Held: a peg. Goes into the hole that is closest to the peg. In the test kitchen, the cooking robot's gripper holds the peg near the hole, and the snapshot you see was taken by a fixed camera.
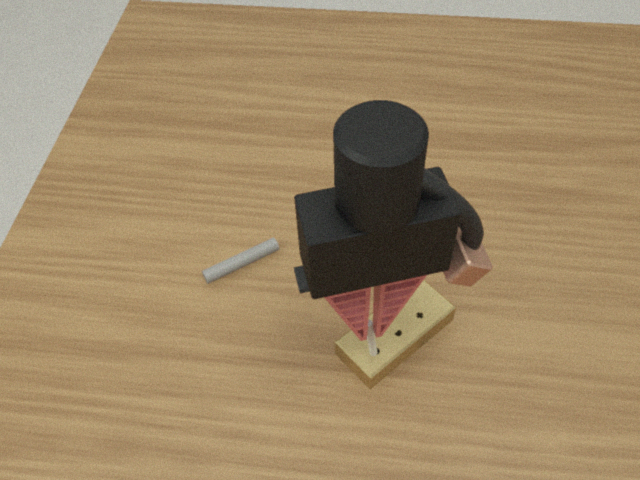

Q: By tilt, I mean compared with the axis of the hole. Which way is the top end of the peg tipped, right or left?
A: It's tipped left.
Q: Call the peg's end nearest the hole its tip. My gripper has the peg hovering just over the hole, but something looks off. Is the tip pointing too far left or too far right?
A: Too far right.
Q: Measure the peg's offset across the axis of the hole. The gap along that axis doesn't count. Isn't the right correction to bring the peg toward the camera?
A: No
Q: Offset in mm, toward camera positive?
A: 2 mm
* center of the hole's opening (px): (375, 351)
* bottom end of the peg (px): (373, 352)
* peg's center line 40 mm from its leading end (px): (369, 329)
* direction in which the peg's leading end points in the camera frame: [0.14, 0.58, 0.80]
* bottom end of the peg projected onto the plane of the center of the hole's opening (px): (373, 352)
